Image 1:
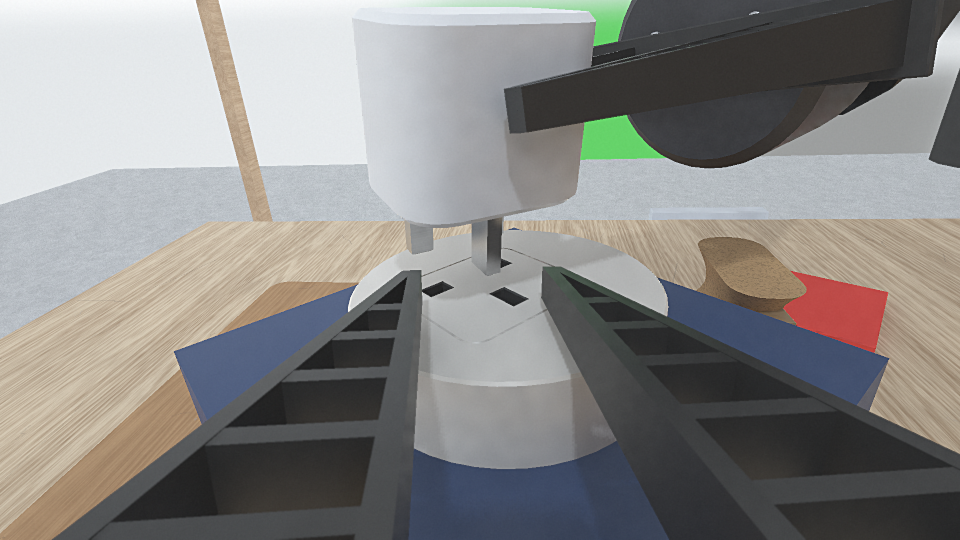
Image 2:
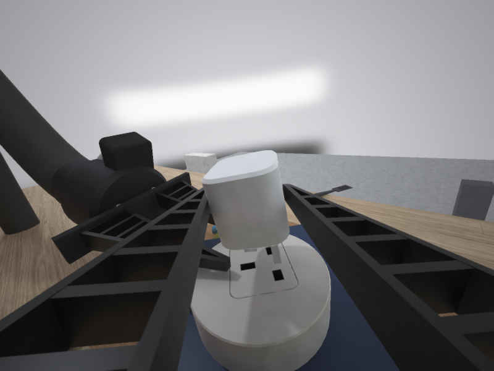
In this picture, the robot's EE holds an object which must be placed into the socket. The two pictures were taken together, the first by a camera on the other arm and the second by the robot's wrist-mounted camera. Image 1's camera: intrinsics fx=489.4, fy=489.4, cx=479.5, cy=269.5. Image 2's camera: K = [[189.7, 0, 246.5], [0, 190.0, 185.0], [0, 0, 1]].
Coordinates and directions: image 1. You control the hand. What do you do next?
Tilt the object's top 3° left and 4° to the far side, pivoting on its tip. Twist it 12° counterclockwise, as seen from its top. Move the object 4.4 mm right and 0.9 mm to the near side. Then slide it straight in.
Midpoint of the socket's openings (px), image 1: (489, 287)
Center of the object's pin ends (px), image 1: (472, 256)
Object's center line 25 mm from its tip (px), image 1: (472, 165)
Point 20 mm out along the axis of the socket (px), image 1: (486, 217)
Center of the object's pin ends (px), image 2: (262, 249)
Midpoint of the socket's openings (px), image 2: (259, 264)
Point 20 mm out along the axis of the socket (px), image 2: (255, 238)
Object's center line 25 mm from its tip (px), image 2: (254, 215)
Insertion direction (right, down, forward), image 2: [0.13, 0.93, 0.34]
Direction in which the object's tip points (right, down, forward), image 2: [0.22, 0.91, 0.34]
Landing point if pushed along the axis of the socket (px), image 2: (263, 260)
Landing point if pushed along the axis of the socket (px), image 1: (473, 286)
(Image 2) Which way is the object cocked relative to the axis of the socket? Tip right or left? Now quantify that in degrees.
5° right
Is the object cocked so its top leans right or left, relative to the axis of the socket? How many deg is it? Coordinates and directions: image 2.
5° left
